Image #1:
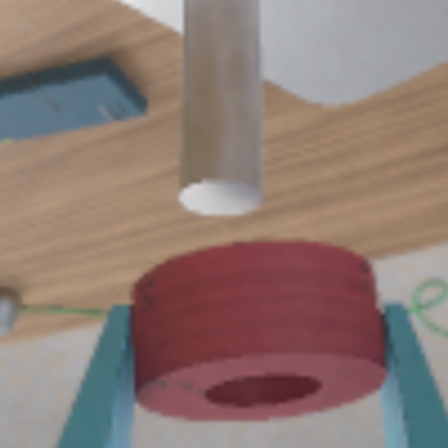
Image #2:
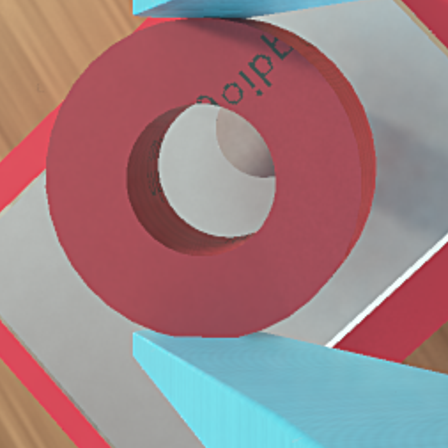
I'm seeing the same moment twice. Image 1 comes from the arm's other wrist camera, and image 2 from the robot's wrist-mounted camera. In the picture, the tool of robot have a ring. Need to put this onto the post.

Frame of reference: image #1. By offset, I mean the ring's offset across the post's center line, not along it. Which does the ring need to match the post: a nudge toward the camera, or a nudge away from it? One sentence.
It needs a nudge toward the camera.
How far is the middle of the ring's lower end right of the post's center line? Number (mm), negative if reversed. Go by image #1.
4.9
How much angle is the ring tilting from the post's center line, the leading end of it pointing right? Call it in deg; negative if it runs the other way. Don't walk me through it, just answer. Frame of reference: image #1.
-5
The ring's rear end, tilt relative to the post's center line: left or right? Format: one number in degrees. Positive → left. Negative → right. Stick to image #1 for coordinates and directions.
-5
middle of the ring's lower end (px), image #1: (253, 287)
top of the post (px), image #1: (221, 198)
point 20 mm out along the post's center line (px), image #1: (220, 323)
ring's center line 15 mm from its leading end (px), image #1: (261, 384)
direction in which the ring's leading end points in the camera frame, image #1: [-0.06, -0.90, 0.44]
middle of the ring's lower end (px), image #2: (227, 166)
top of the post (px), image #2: (264, 128)
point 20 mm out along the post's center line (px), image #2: (236, 126)
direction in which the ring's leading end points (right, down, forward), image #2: [0.22, -0.08, 0.97]
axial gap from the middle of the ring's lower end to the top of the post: 13.5 mm
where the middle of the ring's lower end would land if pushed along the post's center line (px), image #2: (246, 165)
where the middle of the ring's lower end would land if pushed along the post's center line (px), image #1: (252, 204)
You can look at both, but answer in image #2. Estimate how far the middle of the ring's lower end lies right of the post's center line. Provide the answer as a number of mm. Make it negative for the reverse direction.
-2.3
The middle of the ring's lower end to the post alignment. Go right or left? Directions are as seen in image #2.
right
